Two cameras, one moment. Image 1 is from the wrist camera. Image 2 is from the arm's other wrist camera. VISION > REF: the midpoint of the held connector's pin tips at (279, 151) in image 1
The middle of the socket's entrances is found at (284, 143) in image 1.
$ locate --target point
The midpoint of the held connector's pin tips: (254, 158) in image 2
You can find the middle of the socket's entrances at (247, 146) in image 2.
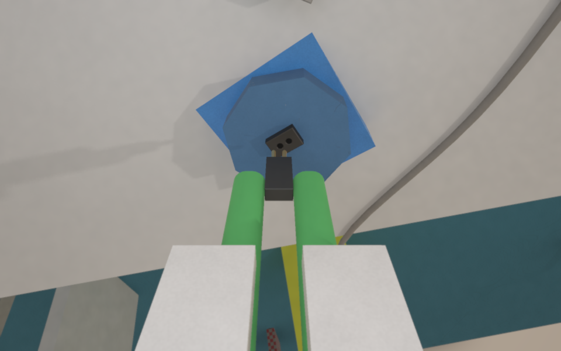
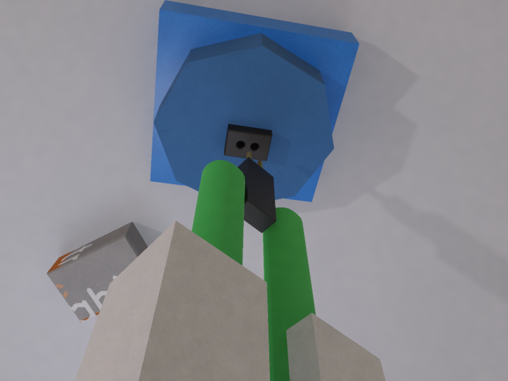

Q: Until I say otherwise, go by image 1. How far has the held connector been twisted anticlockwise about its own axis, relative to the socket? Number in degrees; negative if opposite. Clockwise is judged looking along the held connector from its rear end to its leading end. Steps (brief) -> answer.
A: Across its leading end, its midline runs from (271, 151) to (286, 151)
Matched to the socket, that would run from (272, 155) to (285, 148)
So it's rolled about 33° clockwise
=> -33
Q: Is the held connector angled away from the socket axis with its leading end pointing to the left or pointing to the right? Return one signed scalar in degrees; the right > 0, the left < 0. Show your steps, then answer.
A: Leading end at (279, 151)
30 mm back along its center line: (279, 189)
If it were straight, that would be at (277, 189)
The difference has a component of 1.9 px to the right
At about 2.51 px/mm, that's 1.9 / 2.51 = 0.8 mm
Its rear end leans asin(0.8 / 30) = 2° that way, so its leading end points to the left
=> -2
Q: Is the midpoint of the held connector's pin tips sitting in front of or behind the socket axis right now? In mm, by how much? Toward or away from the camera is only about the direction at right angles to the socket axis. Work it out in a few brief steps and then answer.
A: Image 1: leading end at (279, 151), socket at (284, 143)
Image 2: leading end at (254, 158), socket at (247, 146)
Let g be the gap along the axis, d the offset away from image 1's camera, and s the offset to the right in image 1
s ≈ -2.5 mm
In image 1 it looks 3.8 mm out along the axis: 0.48 g + 0.88 d + 0.01 s = 3.8
In image 2 it looks 4.2 mm out along the axis: 0.49 g - 0.62 d - 0.62 s = 4.2
Solving: g = 6.5 mm, d = 0.8 mm
=> 0.8 mm behind
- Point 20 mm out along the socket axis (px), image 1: (283, 165)
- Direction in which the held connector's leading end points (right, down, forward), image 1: [0.00, -0.56, 0.83]
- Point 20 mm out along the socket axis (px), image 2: (248, 176)
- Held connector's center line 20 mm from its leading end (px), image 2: (254, 190)
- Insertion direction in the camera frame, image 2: [-0.02, -0.57, 0.82]
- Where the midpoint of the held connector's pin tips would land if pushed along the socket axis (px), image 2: (254, 148)
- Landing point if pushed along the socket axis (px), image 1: (279, 145)
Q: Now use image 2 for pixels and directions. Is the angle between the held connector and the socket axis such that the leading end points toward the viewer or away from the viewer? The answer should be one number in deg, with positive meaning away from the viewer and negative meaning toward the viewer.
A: 1
